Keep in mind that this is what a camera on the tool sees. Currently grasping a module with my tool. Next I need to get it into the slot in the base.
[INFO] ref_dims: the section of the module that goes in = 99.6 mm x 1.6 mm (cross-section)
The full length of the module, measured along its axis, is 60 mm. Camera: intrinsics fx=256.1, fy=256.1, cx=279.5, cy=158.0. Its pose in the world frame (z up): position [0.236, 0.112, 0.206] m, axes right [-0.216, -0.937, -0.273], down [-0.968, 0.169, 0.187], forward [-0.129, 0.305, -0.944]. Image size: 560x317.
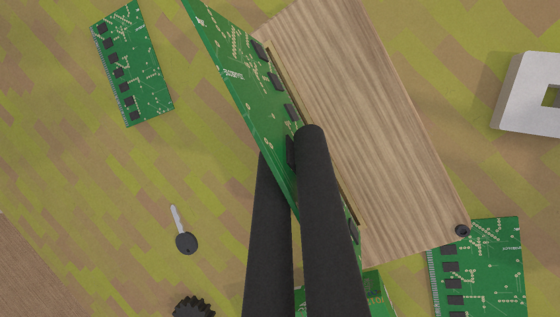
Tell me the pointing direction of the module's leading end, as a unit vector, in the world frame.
[0.00, 0.00, -1.00]

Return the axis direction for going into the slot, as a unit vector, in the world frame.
[0.00, 0.00, -1.00]

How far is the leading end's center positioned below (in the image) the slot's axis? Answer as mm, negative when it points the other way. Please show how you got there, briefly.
Leading end at (310, 140), slot at (312, 138)
Gap along the axis ≈ 6.9 mm
Pushed straight in, it lands at (313, 138)
Its miss has a component of 0.2 px down in the image
Scale that way ≈ 2.0 px/mm
Offset = 0.2 / 2.0 = 0.1 mm
Final answer: 0.1

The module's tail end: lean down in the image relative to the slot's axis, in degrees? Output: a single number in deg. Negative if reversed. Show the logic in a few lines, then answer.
Leading end at (310, 140)
50 mm back along its center line: (283, 160)
If it were straight, that would be at (283, 160)
The difference has a component of 0.0 px down in the image
At about 3.39 px/mm, that's 0.0 / 3.39 = 0.0 mm
Its tail end leans asin(0.0 / 50) = 0° that way
Final answer: 0

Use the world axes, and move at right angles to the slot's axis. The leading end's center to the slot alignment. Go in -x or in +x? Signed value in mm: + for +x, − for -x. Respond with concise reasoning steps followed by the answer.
Move right ≈ -0.1 mm, along [-0.22, -0.97, 0.00]
Move down in the image ≈ -0.1 mm, along [-0.97, 0.22, 0.00]
x: -0.1 × -0.22 + -0.1 × -0.97 = 0.1 mm
Final answer: 0.1

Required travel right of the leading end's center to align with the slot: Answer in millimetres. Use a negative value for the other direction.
-0.1

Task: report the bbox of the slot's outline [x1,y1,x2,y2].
[266, 50, 358, 222]

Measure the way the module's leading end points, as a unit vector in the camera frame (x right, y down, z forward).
[0.27, -0.19, 0.94]
